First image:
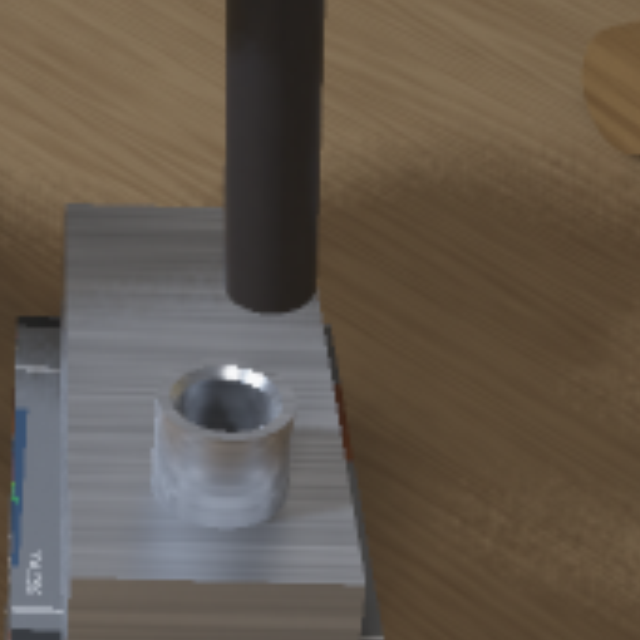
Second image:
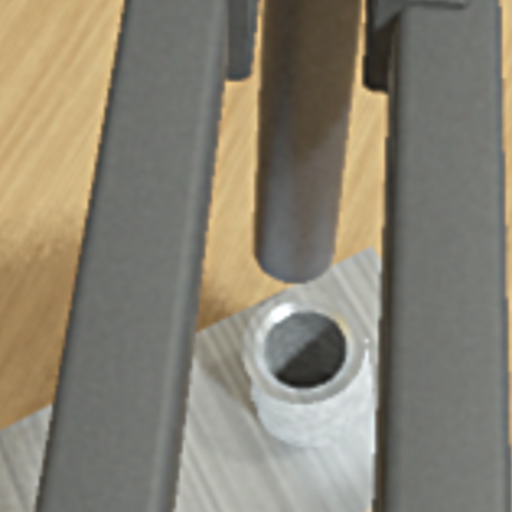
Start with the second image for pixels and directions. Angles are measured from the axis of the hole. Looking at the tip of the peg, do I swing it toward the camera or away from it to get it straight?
Toward
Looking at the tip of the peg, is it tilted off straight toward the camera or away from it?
Away
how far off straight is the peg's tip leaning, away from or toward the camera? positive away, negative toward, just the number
+2°
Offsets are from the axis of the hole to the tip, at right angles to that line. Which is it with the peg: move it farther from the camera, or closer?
Move it closer to the camera, 3.6 mm.
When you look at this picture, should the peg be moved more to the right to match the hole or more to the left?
left
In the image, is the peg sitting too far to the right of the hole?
Yes
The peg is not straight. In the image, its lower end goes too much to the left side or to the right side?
left
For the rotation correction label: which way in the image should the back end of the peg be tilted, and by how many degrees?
Left, 8°
